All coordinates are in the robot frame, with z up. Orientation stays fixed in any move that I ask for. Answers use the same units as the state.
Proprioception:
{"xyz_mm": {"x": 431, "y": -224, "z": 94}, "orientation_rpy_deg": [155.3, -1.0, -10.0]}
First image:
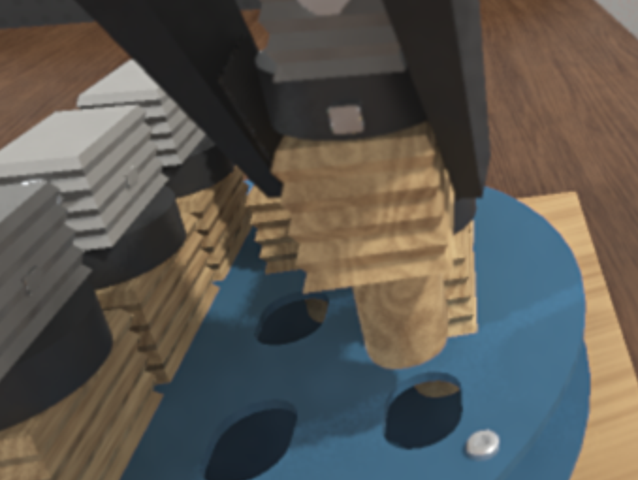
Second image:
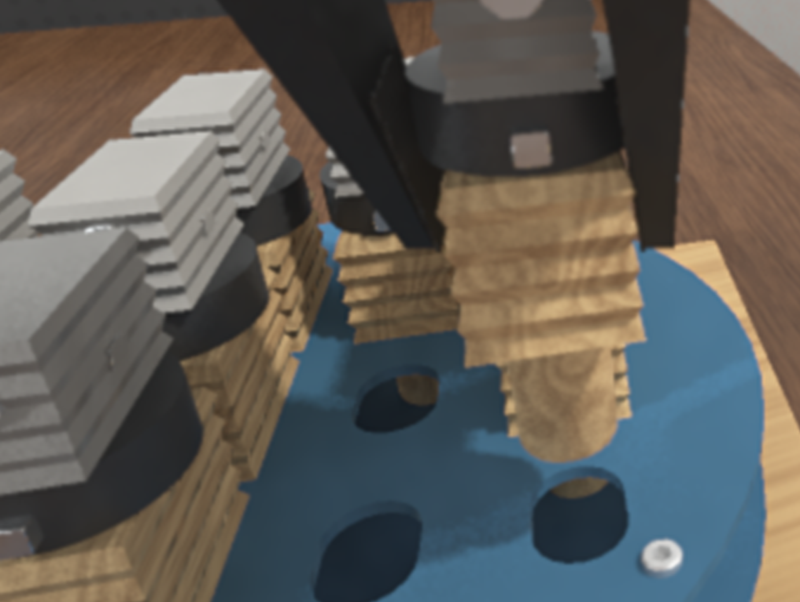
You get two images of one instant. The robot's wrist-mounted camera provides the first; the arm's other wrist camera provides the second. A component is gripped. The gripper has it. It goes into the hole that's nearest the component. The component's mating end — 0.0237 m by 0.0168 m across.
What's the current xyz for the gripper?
{"x": 431, "y": -224, "z": 94}
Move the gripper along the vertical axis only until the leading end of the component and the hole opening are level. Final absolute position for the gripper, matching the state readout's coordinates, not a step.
{"x": 431, "y": -224, "z": 73}
